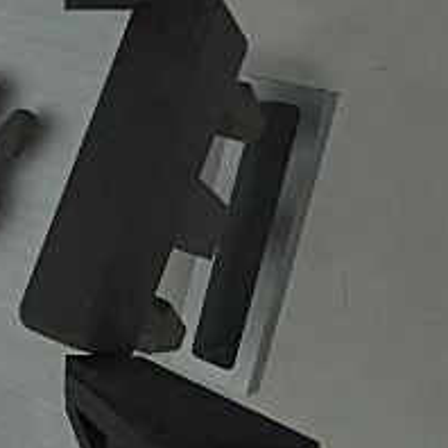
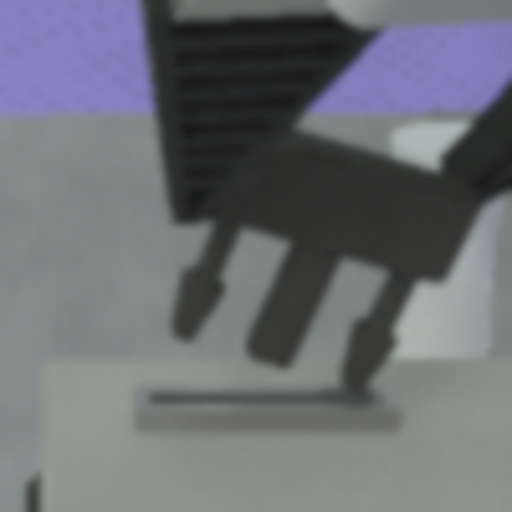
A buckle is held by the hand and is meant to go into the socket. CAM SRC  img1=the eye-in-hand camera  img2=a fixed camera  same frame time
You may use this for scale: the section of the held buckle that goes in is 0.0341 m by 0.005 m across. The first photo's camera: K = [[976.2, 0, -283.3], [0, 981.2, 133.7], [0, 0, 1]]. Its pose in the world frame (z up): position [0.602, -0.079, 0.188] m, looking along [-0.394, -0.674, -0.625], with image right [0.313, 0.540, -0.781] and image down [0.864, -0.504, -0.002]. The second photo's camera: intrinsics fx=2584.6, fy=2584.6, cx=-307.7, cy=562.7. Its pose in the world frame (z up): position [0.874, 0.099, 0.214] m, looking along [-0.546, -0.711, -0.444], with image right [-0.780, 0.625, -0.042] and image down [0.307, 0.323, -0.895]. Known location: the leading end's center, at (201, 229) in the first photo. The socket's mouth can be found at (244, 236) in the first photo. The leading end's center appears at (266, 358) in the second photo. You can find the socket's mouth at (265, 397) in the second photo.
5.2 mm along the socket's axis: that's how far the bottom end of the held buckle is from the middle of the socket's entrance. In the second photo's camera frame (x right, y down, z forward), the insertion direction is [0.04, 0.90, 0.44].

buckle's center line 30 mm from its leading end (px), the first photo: (130, 169)
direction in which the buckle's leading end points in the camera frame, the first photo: [0.61, 0.28, 0.74]
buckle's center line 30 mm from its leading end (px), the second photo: (346, 186)
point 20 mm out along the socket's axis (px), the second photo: (272, 272)
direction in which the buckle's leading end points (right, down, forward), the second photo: [-0.26, 0.79, 0.56]
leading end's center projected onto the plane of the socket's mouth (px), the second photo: (264, 389)
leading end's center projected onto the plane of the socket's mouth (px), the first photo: (220, 226)
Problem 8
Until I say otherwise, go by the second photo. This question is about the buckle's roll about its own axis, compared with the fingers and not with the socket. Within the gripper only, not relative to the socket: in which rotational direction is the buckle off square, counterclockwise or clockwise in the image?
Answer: Clockwise
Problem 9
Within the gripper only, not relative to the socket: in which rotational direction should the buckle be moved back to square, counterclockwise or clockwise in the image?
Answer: Counterclockwise
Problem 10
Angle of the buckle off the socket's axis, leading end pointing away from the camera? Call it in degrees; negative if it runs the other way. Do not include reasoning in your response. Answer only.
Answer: 5.2
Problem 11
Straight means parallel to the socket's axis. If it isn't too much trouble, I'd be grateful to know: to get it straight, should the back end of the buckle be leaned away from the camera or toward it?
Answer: Away
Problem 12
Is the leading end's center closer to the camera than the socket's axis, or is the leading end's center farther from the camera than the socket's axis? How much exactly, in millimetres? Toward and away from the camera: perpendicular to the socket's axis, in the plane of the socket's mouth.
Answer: farther, 3.0 mm
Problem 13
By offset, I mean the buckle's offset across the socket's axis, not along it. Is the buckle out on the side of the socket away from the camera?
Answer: Yes
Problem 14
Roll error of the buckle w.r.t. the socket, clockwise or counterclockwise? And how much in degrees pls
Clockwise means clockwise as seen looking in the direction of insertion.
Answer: counterclockwise, 0.4 degrees
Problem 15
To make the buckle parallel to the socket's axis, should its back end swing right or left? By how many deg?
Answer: left, 19.1 degrees
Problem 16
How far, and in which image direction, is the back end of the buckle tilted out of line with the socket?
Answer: 19.1° to the right
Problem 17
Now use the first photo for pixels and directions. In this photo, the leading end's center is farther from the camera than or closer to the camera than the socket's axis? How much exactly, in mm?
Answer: farther, 2.6 mm
